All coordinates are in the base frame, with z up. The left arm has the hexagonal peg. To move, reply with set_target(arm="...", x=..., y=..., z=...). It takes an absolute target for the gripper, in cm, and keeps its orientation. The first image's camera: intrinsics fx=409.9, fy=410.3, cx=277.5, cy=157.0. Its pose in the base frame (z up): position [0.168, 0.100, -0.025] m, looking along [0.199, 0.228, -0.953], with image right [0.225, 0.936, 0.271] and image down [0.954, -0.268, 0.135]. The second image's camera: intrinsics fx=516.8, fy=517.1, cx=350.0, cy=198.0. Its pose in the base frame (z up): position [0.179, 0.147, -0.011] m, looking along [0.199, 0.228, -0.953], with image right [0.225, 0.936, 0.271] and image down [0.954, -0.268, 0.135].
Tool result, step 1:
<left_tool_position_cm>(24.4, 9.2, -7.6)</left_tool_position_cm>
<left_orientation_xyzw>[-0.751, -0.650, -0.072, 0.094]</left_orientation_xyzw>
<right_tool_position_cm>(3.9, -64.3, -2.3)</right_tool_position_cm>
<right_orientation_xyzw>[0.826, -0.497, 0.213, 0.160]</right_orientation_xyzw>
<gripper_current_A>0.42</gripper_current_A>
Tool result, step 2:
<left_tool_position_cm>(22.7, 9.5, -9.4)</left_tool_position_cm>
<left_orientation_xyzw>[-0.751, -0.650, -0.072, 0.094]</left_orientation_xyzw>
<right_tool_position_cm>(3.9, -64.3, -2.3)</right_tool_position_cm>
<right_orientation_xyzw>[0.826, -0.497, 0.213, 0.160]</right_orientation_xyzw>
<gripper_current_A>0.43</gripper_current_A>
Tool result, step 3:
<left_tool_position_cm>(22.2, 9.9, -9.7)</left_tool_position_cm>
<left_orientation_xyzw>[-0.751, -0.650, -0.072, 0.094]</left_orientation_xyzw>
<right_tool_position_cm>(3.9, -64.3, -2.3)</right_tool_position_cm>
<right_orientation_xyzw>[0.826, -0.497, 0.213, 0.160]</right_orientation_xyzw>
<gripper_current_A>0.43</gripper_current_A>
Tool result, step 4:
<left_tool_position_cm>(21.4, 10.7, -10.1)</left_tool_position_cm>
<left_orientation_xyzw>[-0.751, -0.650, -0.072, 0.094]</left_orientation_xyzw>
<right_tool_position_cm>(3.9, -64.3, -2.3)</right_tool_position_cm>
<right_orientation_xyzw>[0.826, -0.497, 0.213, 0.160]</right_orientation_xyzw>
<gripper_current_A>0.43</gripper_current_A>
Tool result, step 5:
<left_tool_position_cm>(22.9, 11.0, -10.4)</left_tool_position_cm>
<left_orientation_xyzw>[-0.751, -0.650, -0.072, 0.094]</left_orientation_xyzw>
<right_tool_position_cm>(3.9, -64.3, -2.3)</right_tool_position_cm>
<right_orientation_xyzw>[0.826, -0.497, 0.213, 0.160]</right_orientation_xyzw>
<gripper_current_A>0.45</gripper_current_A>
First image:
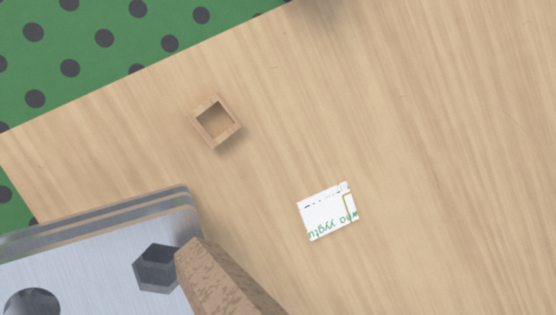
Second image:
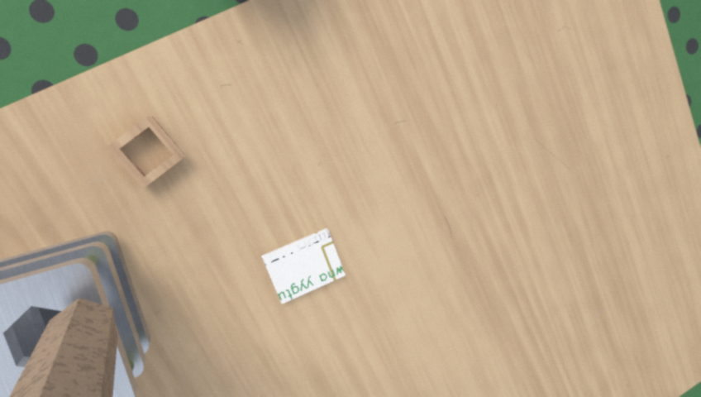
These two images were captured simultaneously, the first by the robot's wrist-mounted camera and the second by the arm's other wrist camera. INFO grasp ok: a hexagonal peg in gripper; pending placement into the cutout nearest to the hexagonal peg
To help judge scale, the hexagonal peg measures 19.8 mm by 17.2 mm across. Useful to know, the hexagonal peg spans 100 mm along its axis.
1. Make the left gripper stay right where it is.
set_target(arm="left", x=22.9, y=11.0, z=-10.4)
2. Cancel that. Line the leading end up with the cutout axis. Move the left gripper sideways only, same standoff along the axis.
set_target(arm="left", x=23.1, y=9.5, z=-10.4)
